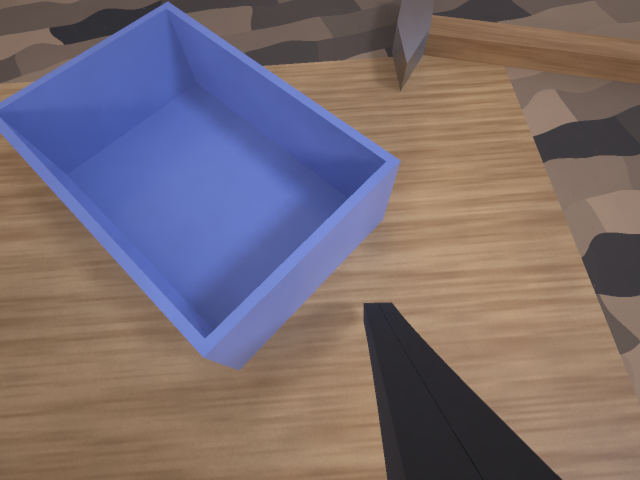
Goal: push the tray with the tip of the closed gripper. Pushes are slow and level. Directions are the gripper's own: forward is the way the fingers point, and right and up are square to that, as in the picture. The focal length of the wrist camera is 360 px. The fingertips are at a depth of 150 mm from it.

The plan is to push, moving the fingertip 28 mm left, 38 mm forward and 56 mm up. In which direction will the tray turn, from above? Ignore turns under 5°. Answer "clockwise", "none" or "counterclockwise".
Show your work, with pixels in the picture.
The push goes from (377, 310) to (307, 177).
In the picture, it goes mostly up.
The center of mass is at (205, 179).
The push's line passes right of the center of mass.
Pushing up, right of the center of mass, turns it counterclockwise.
Answer: counterclockwise

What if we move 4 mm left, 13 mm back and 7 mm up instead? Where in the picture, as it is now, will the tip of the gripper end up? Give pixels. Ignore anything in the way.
(371, 306)

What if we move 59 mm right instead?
(518, 306)

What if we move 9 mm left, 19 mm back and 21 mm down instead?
(361, 384)
